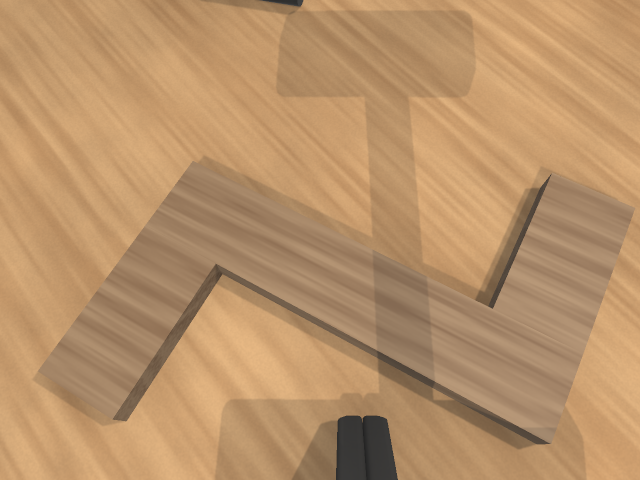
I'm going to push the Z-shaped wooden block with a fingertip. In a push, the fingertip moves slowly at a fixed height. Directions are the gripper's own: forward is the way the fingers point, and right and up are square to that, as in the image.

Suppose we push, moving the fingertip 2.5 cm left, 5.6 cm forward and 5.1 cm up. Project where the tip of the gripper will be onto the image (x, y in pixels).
(284, 189)

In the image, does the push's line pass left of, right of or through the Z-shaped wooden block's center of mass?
Left of it

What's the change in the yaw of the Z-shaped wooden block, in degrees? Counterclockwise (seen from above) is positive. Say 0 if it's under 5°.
-17

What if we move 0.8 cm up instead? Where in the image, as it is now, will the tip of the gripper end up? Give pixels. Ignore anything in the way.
(362, 405)
